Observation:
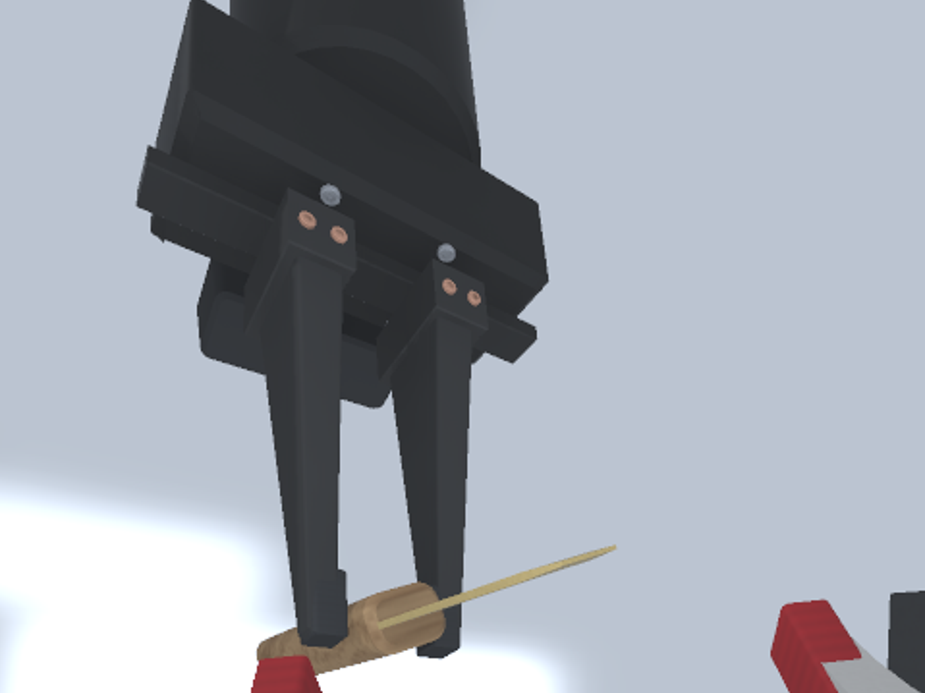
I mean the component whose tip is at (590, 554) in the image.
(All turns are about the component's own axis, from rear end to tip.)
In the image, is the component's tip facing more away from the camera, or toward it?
toward
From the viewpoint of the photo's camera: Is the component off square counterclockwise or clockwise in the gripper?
counterclockwise
